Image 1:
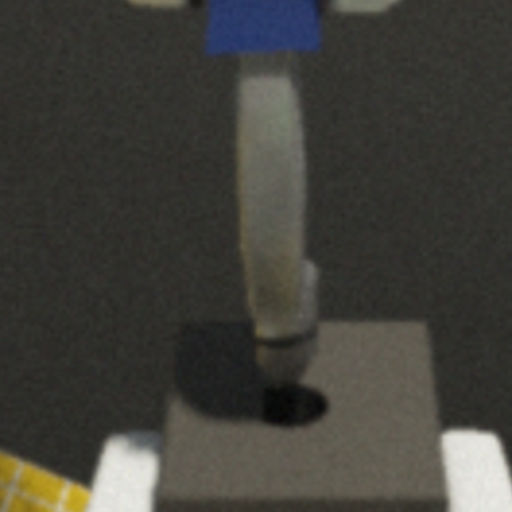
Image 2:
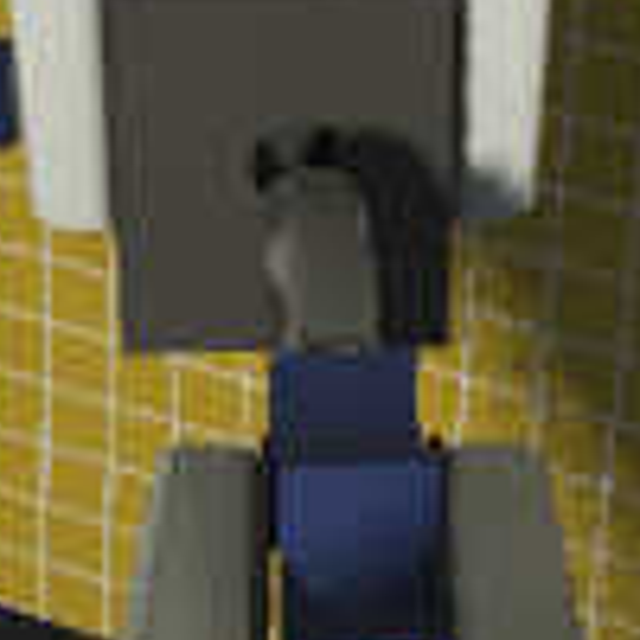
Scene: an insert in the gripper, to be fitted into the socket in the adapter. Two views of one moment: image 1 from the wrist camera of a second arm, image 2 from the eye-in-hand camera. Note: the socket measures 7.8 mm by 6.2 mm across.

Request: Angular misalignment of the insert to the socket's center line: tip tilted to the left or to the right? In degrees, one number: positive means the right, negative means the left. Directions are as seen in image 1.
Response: 2
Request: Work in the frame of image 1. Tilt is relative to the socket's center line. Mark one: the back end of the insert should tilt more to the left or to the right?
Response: right
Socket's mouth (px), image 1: (287, 405)
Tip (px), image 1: (282, 377)
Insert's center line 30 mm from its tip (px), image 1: (267, 78)
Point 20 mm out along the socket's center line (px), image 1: (287, 214)
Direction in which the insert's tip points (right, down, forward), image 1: [0.04, 0.91, 0.42]
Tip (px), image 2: (310, 187)
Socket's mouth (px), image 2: (302, 167)
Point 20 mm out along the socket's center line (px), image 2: (308, 299)
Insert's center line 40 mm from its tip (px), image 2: (348, 488)
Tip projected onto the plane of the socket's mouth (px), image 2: (309, 170)
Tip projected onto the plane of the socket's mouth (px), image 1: (282, 403)
